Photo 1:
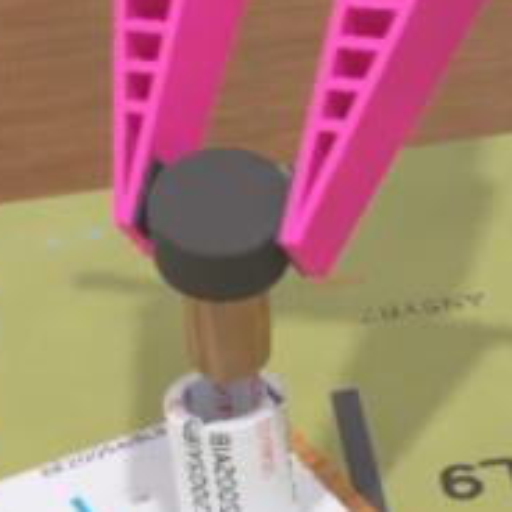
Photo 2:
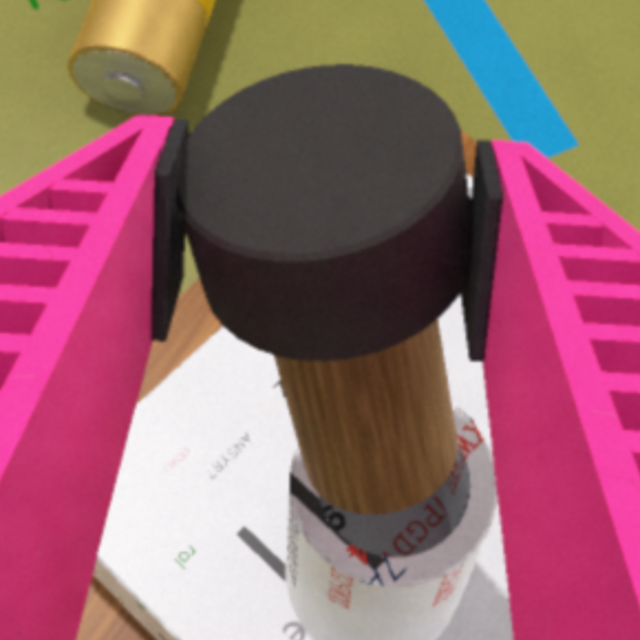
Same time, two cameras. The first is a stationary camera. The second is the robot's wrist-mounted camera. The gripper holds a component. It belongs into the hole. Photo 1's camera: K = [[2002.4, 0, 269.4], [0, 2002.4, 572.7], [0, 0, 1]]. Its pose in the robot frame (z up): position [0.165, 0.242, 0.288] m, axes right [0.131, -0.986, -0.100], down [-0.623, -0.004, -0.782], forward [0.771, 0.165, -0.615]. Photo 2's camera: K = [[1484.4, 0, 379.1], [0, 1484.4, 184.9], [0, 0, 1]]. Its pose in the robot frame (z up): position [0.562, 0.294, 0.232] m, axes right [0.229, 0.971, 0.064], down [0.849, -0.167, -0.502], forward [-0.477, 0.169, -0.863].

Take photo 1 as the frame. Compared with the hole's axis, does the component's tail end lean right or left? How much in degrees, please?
3° right

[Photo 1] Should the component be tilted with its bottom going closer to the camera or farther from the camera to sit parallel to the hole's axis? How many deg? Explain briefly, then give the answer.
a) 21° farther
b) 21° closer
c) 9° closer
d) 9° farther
If it were straight, the component would be seen about 59° from end-on
It's seen about 38° from end-on
Its tail end leans 59 - 38 = 21° closer to the camera, so its bottom points farther from the camera
=> b
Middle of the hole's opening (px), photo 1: (223, 395)
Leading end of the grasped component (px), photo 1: (228, 348)
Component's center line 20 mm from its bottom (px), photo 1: (225, 284)
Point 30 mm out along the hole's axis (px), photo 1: (206, 269)
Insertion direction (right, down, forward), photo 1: [0.10, 0.78, 0.61]
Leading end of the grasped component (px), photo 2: (380, 449)
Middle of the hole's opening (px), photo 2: (394, 481)
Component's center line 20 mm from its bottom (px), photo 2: (354, 330)
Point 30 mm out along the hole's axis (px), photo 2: (415, 384)
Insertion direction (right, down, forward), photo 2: [-0.06, 0.50, 0.86]
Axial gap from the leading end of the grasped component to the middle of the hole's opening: 11.7 mm
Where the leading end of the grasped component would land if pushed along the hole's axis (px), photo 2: (374, 483)
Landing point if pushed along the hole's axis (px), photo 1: (235, 396)

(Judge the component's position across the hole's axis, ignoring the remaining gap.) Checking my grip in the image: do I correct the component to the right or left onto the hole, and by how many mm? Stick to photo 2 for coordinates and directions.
Right, 2.3 mm

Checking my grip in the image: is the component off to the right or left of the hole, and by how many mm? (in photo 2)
Left, 2.3 mm
